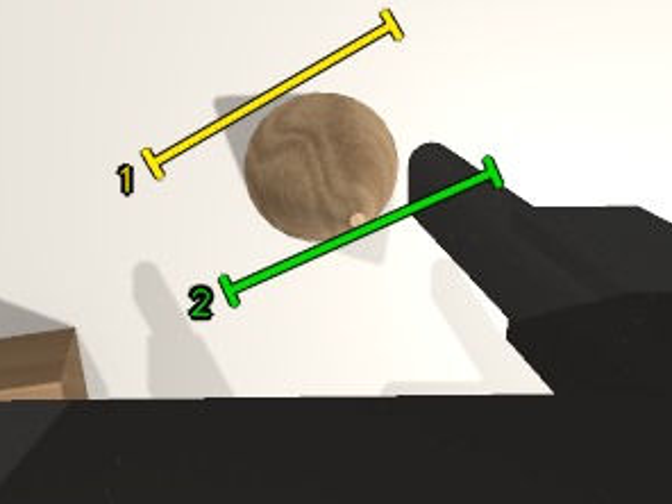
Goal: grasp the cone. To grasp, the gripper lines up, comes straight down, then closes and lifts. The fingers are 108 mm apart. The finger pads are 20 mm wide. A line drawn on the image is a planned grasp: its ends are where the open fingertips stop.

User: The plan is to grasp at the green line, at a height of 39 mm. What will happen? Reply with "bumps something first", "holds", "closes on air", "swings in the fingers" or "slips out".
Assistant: slips out
